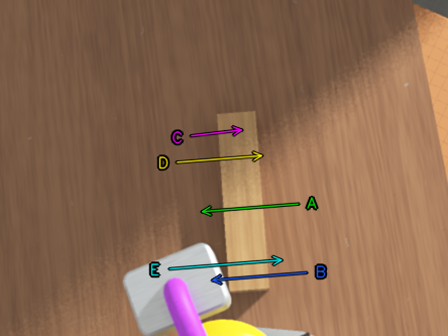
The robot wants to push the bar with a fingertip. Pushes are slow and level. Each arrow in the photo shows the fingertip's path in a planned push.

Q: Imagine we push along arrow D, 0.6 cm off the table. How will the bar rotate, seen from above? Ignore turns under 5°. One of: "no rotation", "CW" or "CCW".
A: CW

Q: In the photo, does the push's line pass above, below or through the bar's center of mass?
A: Above it

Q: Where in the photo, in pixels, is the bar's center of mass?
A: (242, 201)

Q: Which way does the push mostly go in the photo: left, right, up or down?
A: right

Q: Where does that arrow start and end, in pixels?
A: From (176, 162) to (261, 155)
